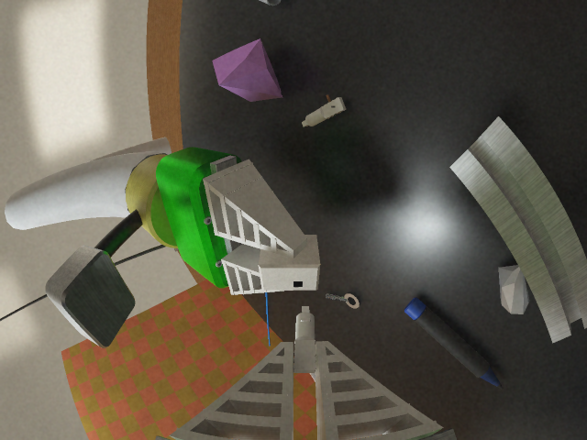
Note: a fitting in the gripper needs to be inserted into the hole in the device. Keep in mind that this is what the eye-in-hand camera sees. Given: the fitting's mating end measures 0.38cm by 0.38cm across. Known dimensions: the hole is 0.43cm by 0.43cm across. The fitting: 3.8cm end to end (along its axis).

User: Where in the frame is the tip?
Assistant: (305, 308)
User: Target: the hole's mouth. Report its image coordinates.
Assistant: (298, 284)
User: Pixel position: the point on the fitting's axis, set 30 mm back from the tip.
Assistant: (304, 355)
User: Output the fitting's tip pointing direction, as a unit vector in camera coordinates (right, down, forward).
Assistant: [0.05, -0.38, 0.92]
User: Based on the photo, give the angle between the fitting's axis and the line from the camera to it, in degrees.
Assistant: 44°
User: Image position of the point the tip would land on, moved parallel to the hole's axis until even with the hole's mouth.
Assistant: (304, 295)
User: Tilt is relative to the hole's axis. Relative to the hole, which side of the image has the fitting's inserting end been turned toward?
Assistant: Right
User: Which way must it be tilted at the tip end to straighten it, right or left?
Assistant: left
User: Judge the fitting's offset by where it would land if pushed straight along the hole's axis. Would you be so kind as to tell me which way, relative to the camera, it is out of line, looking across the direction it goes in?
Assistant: Away from the camera
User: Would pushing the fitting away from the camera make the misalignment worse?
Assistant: Yes
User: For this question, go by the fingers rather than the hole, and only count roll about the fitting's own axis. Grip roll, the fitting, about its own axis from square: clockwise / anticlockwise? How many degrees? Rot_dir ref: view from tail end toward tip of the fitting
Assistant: Unclear from this view: somewhere between 32° clockwise and 16° anticlockwise. I'd look again from closer, or from another side.
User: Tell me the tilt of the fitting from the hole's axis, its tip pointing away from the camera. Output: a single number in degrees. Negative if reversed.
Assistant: +11
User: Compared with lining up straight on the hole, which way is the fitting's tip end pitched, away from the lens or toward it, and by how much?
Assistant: Away from the lens, 11°
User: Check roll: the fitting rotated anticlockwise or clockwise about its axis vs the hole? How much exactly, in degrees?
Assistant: Hard to tell from this view: somewhere between 23° clockwise and 25° anticlockwise. A closer look or another angle would help.
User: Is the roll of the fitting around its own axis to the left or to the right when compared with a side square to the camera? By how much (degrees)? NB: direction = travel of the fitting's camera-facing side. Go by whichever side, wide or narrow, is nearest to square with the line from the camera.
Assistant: Hard to tell from this view: somewhere between 11° left and 37° right. A closer look or another angle would help.
